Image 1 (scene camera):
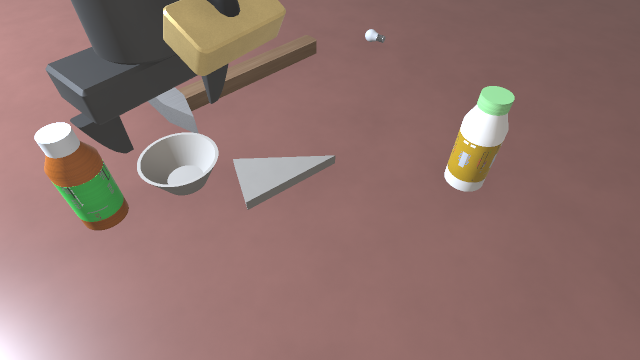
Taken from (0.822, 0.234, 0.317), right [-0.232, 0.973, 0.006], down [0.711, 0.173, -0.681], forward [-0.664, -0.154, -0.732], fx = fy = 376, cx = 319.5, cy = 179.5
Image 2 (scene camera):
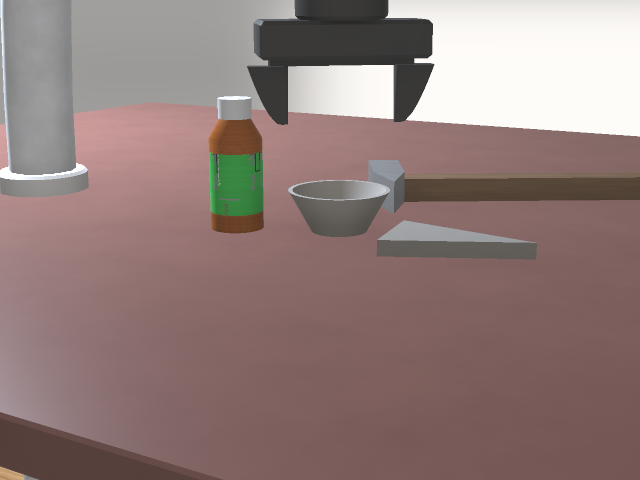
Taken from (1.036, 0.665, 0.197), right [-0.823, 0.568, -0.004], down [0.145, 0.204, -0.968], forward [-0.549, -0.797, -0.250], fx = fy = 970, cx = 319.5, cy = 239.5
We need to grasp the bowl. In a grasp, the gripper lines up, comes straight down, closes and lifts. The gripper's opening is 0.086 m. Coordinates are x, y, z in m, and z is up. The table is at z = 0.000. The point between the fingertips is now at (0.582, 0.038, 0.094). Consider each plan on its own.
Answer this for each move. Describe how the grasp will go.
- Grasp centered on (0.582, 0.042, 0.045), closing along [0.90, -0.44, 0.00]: The fingers miss it, and close on air.
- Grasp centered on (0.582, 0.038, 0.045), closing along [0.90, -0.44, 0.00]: The fingers miss it, and close on air.
